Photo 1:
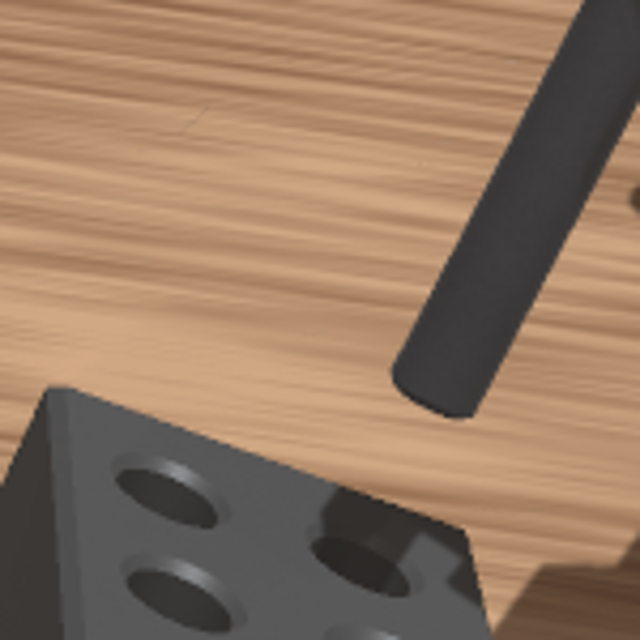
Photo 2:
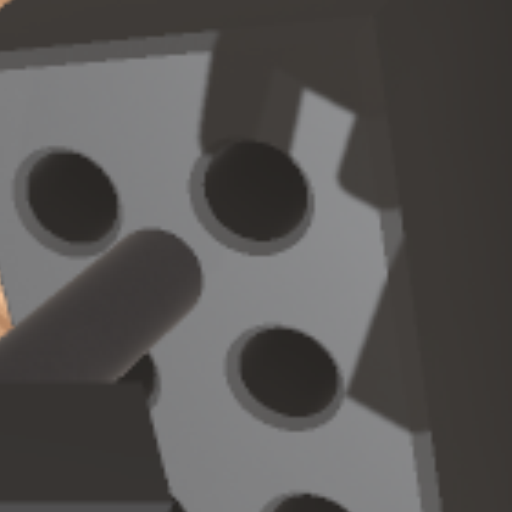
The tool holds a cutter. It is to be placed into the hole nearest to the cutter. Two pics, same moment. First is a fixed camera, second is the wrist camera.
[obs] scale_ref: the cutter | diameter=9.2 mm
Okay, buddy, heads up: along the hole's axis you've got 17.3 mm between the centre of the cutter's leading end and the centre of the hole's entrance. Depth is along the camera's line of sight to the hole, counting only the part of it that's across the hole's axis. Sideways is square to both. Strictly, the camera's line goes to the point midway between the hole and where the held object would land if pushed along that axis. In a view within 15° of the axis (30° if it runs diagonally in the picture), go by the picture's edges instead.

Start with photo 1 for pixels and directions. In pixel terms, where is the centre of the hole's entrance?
(364, 559)
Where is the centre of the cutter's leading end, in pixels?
(428, 401)
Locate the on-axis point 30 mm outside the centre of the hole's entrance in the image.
(492, 297)
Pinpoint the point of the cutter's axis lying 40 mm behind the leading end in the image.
(619, 35)
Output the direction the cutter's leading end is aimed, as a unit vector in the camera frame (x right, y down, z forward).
[-0.45, 0.88, 0.13]
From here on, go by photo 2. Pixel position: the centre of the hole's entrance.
(250, 197)
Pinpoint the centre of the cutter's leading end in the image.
(158, 273)
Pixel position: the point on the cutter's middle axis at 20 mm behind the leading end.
(63, 356)
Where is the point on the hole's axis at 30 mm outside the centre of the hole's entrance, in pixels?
(105, 356)
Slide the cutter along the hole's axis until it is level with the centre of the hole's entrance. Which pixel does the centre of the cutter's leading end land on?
(239, 185)
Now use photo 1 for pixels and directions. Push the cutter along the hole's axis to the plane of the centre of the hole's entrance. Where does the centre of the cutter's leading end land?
(355, 550)
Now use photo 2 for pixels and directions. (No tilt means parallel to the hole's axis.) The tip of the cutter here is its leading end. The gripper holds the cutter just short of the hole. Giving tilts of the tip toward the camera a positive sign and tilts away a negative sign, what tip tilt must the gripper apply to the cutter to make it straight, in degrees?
+8.8°
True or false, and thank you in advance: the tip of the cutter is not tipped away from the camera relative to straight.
False
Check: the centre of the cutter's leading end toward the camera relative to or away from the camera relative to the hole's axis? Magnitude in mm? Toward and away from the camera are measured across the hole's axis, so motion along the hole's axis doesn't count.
toward, 0.1 mm
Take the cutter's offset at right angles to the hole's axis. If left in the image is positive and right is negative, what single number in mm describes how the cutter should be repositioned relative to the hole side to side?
-1.5 mm
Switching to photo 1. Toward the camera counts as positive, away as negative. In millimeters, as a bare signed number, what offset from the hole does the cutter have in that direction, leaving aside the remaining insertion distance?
-0.9
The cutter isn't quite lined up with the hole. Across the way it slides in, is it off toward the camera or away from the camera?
away
